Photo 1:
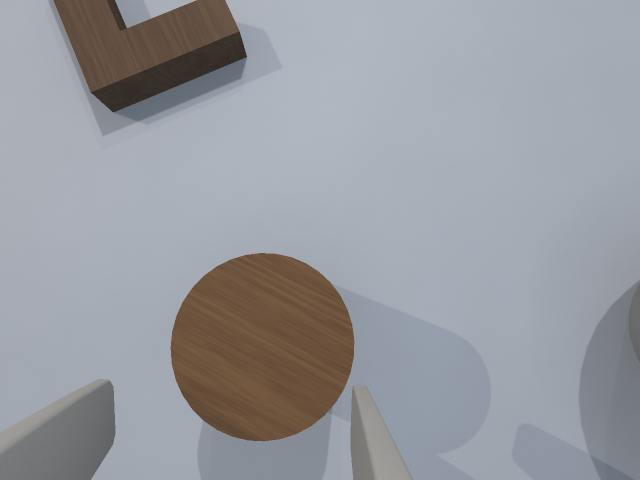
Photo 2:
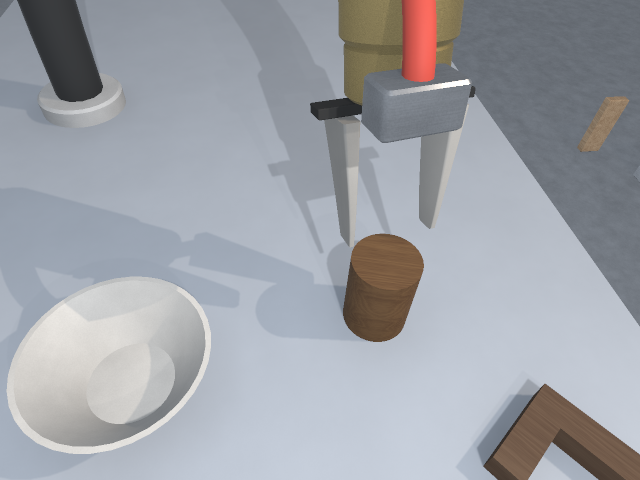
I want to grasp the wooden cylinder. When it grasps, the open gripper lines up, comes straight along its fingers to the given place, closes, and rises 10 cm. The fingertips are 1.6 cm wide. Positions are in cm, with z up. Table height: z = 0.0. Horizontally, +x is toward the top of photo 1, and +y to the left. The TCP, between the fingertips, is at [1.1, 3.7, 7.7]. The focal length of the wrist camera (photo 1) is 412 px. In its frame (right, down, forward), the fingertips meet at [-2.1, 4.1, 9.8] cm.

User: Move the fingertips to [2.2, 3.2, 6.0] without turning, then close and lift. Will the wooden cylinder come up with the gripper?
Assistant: Yes.

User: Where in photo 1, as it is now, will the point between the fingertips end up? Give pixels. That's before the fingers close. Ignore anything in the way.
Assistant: [266, 354]

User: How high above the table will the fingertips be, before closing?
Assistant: 6.0 cm

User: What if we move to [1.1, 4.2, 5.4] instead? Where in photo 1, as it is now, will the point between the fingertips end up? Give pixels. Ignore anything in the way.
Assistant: [233, 390]

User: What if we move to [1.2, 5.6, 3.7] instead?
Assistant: [202, 373]

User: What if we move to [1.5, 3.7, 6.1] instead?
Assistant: [247, 380]

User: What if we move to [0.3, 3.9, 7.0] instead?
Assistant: [231, 435]

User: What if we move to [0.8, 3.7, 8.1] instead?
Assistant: [228, 431]

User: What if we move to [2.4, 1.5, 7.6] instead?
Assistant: [326, 356]

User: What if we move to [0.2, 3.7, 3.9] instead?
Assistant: [255, 406]

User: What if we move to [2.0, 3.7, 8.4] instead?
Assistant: [231, 377]
